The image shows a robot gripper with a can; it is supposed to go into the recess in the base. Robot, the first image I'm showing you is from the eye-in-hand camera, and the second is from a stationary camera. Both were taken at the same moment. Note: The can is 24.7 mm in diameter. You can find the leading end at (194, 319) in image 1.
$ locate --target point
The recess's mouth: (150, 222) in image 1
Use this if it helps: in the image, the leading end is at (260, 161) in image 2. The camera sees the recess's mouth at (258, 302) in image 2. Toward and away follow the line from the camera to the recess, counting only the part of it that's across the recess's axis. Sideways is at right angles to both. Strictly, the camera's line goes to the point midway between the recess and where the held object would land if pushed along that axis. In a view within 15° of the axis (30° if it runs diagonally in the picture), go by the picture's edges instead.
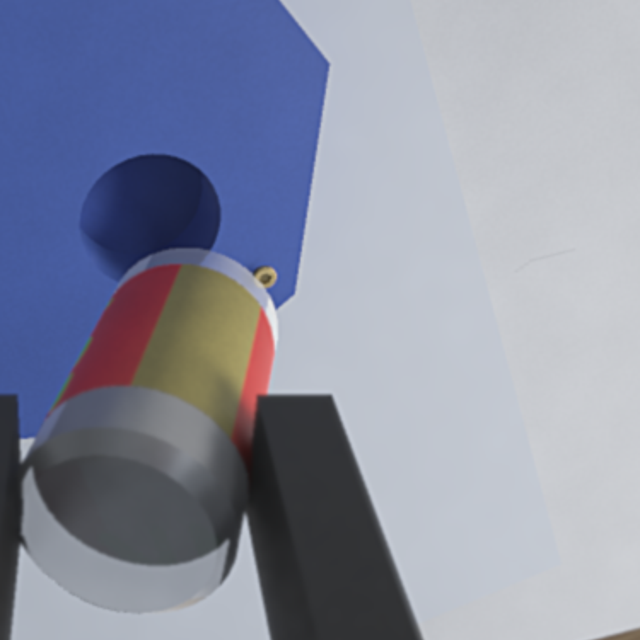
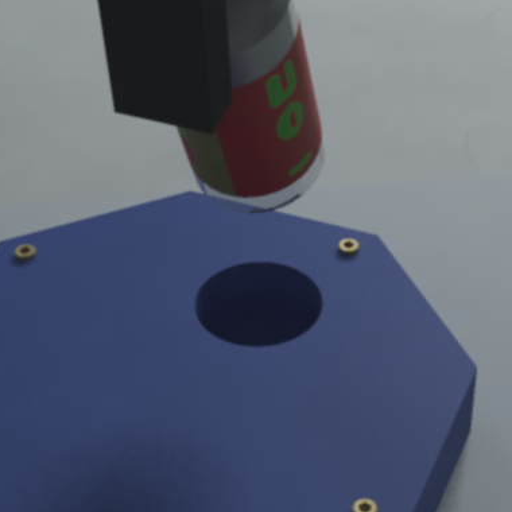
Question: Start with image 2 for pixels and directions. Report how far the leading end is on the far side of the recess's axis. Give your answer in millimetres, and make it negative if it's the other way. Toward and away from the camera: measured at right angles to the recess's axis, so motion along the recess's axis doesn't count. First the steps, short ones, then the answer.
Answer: Image 2: leading end at (260, 161), recess at (258, 302)
Image 1: leading end at (194, 319), recess at (150, 222)
Let g be the gap along the axis, d the offset away from image 2's camera, and s the offset to the right in image 2
s ≈ 1.2 mm
In image 2 it looks 26.1 mm out along the axis: 0.75 g + 0.66 d = 26.1
In image 1 it looks -0.3 mm across the axis (right is positive): 1.0 d - 0.05 s = -0.3
Solving: g = 35.0 mm, d = -0.2 mm
Answer: -0.2
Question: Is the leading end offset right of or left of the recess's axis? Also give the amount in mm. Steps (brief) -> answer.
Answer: Leading end at (260, 161), recess at (258, 302)
Gap along the axis ≈ 35.0 mm
Pushed straight in, it lands at (264, 303)
Its miss has a component of 6.0 px right
Scale that way ≈ 4.99 px/mm
Offset = 6.0 / 4.99 = 1.2 mm
Answer: Right, 1.2 mm
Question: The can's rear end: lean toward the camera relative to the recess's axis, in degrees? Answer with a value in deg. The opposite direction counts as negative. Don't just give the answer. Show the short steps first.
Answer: If it were straight, the can would be seen about 54° from end-on
It's seen about 34° from end-on
Its rear end leans 54 - 34 = 20° toward the camera, so its leading end points away from the camera
Answer: 20
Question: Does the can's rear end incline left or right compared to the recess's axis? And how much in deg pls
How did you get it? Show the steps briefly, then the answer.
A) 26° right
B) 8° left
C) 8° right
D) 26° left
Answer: Leading end at (260, 161)
30 mm back along its center line: (232, 63)
If it were straight, that would be at (255, 18)
The difference has a component of 24.5 px left
At about 5.93 px/mm, that's 24.5 / 5.93 = 4.1 mm
Its rear end leans asin(4.1 / 30) = 8° that way, so its leading end points right
Answer: B
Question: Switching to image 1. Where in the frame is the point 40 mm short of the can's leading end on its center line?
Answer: (136, 483)
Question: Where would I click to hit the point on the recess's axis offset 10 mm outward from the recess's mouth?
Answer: (161, 245)
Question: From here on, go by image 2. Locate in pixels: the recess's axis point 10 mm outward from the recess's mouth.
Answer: (257, 264)
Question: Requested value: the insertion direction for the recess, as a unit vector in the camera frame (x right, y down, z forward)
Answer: [0.04, 0.75, 0.67]
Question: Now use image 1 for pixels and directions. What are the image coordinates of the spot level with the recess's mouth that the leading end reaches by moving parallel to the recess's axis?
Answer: (152, 228)
